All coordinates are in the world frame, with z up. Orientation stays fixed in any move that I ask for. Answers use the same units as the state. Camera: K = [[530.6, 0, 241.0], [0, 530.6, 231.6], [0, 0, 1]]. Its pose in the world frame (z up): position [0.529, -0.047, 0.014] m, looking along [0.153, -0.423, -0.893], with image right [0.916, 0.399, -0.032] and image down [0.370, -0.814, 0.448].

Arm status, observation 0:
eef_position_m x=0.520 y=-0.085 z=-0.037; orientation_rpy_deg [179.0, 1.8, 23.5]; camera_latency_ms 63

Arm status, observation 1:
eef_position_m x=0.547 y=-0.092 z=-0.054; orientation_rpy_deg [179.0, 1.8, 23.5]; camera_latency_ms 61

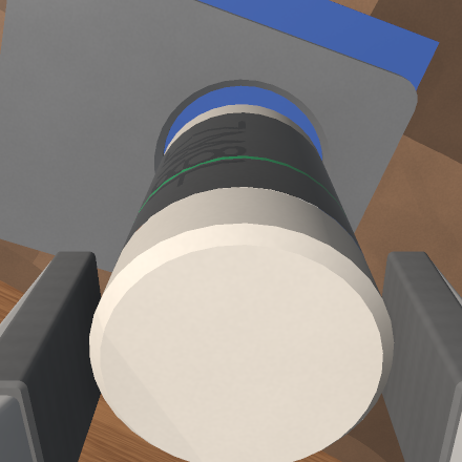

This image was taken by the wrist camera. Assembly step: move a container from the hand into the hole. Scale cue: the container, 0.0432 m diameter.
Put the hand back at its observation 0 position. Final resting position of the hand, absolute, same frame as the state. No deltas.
x=0.520 y=-0.085 z=-0.037
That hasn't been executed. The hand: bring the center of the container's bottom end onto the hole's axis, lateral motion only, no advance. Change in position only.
x=0.000 y=0.000 z=0.000
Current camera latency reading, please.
61 ms
